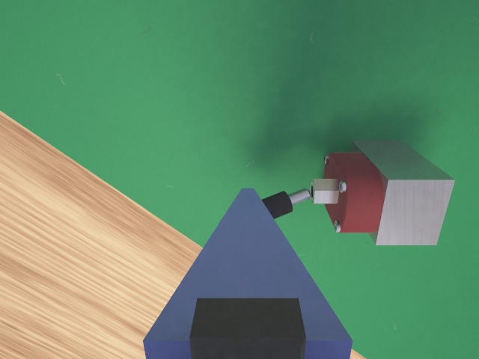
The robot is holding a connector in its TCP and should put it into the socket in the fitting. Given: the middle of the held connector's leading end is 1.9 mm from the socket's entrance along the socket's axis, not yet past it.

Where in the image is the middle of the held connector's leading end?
x=308, y=192
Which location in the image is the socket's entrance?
x=312, y=191
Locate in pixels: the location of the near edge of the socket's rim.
x=313, y=191
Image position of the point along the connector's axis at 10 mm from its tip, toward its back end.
x=289, y=200
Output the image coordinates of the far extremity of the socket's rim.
x=310, y=191
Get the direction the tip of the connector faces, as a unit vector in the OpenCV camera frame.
[0.92, -0.35, 0.18]
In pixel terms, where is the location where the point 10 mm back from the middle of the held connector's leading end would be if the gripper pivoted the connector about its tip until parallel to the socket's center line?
x=287, y=192
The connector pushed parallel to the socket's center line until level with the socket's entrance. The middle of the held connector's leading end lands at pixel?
x=312, y=192
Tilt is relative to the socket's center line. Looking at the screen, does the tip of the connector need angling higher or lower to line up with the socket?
Lower
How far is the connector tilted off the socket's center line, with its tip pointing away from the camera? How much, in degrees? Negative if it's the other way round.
11
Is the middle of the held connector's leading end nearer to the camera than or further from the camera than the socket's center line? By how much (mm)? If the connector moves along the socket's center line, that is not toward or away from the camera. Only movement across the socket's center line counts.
Unclear from this view: probably between 11 mm nearer and 0 mm. A closer look or another angle would help.
